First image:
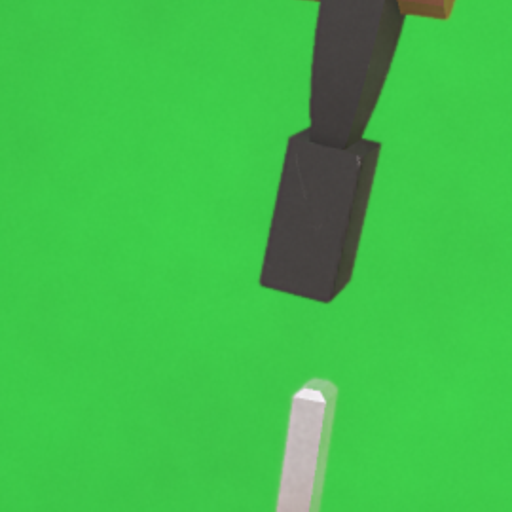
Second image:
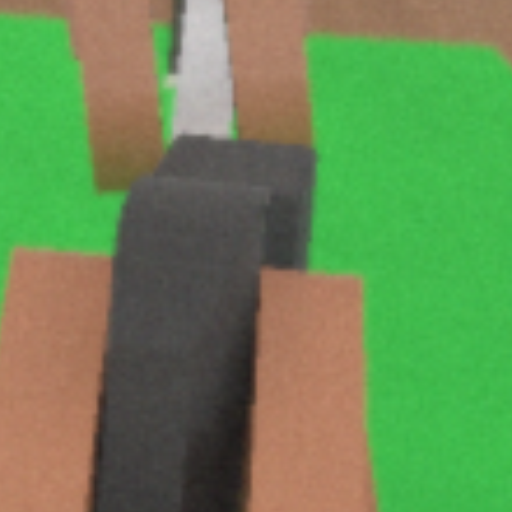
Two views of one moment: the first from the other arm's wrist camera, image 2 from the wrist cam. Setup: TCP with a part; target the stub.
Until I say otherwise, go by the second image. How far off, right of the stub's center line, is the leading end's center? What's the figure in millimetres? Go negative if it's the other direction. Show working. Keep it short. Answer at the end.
Leading end at (237, 244), stub at (193, 235)
Gap along the axis ≈ 10.4 mm
Pushed straight on, it lands at (239, 195)
Its miss has a component of 45.9 px right
Scale that way ≈ 18.81 px/mm
Offset = 45.9 / 18.81 = 2.4 mm
Final answer: 2.4
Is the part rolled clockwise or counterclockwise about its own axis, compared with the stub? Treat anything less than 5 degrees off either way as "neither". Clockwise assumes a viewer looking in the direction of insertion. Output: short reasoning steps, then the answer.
Across its leading end, its midline runs from (165, 236) to (310, 251)
Matched to the stub, that would run from (165, 236) to (310, 251)
So it's rolled about 0°
Final answer: neither
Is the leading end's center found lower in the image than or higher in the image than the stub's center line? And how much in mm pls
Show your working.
Leading end at (237, 244), stub at (193, 235)
Gap along the axis ≈ 10.4 mm
Pushed straight on, it lands at (239, 195)
Its miss has a component of 40.8 px up in the image
Scale that way ≈ 18.34 px/mm
Offset = 40.8 / 18.34 = 2.2 mm
Final answer: 2.2 mm higher
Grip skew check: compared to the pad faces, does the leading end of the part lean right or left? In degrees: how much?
5 degrees right
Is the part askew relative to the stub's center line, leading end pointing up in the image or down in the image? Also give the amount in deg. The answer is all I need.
4 degrees down
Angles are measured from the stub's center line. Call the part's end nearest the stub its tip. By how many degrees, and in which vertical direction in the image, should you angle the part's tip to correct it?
4° up
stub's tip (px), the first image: (317, 384)
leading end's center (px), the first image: (305, 284)
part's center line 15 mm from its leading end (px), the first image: (337, 134)
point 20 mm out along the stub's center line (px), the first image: (346, 188)
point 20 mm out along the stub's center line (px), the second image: (184, 339)
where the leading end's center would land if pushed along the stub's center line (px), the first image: (290, 385)
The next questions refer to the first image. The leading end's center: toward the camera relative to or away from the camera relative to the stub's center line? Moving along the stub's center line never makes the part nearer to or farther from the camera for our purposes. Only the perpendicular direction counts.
toward
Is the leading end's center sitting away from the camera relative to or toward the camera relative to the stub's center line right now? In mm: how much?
2.0 mm toward
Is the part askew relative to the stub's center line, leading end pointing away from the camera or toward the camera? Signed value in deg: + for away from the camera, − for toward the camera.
4
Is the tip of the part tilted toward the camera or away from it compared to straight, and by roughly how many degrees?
Away from the camera, 4°
